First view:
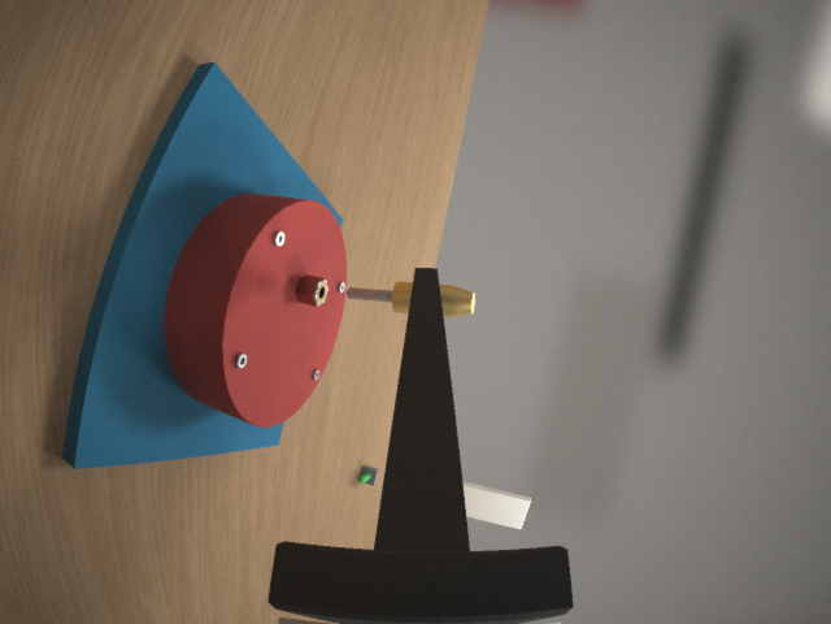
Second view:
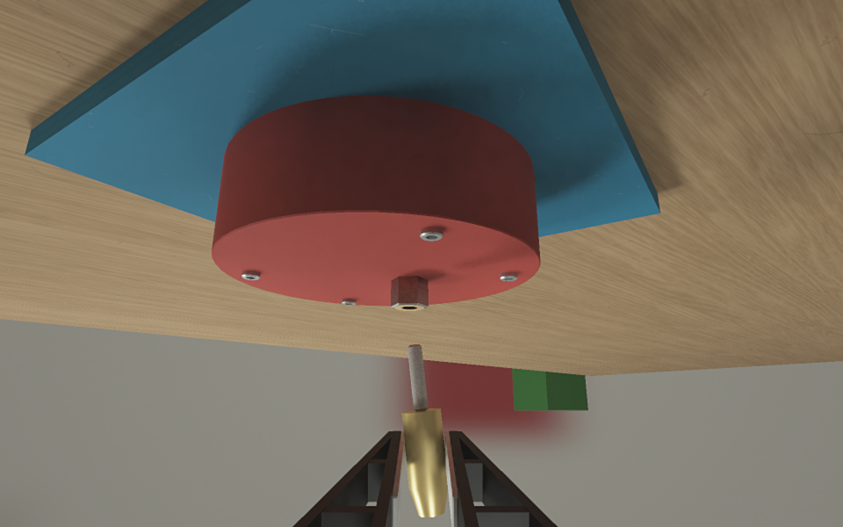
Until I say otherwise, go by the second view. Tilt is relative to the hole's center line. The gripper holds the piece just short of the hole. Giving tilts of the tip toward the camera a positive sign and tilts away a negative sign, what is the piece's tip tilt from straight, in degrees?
+4°
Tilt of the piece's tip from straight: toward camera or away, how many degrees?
Toward, 4°
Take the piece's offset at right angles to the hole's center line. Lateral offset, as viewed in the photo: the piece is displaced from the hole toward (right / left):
Right
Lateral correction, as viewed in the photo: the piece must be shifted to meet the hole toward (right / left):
Left
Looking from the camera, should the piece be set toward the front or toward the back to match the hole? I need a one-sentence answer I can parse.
It should be set toward the front.
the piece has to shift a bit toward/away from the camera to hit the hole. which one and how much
toward, 1.3 mm
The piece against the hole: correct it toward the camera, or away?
toward the camera
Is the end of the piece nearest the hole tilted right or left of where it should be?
left
